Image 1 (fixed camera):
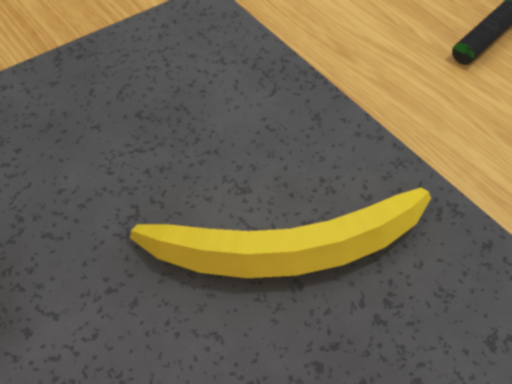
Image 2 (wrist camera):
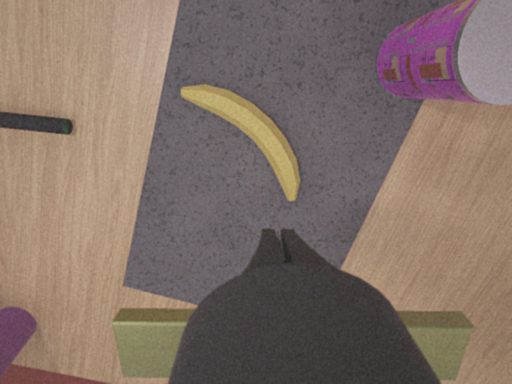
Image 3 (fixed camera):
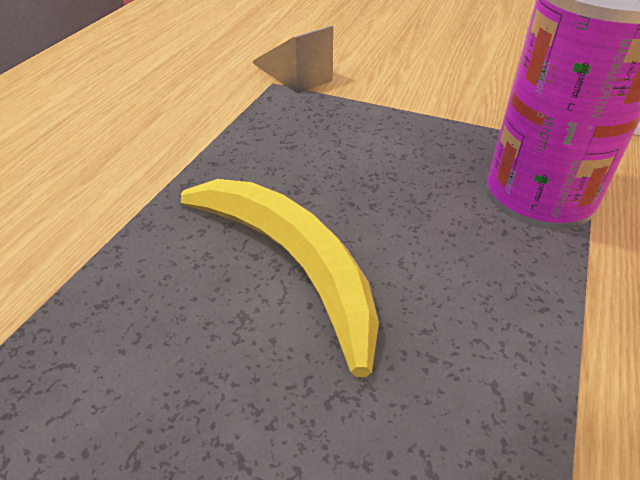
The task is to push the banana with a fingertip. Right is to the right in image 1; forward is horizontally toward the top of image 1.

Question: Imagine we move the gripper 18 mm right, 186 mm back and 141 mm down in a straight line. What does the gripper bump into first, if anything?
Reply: The can
